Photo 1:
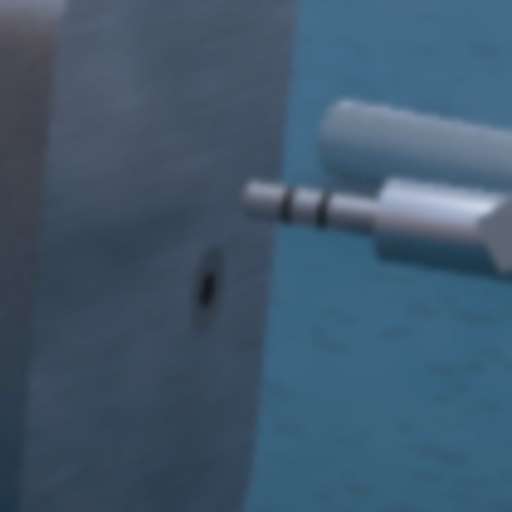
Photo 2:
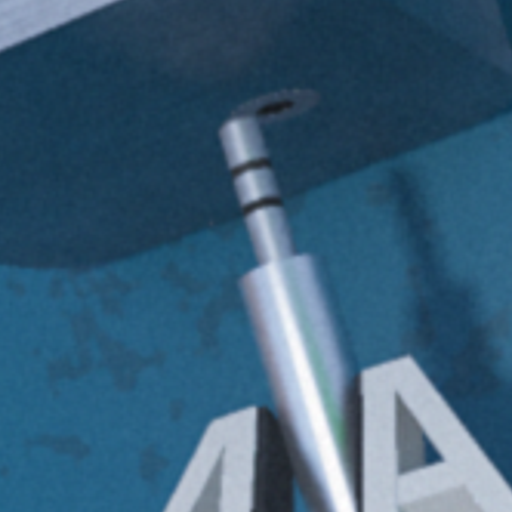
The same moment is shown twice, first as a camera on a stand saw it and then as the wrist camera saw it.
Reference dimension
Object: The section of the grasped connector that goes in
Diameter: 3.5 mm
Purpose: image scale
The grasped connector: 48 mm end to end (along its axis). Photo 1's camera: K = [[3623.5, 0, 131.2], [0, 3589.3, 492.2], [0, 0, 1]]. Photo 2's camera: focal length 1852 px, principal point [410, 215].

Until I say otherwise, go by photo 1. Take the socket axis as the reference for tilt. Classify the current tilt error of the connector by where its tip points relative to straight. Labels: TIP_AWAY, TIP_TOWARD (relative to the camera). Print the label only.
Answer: TIP_TOWARD
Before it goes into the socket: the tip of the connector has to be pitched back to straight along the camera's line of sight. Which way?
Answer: Away from the lens
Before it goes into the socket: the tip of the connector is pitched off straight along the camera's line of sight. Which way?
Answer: Toward the lens
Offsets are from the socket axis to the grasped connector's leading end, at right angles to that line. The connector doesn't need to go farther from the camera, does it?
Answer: Yes, it does.
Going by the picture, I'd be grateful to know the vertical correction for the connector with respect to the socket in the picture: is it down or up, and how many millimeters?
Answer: Down, 9.2 mm
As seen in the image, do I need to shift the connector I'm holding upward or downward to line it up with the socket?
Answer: downward
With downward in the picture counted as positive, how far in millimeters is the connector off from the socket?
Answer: -9.2 mm
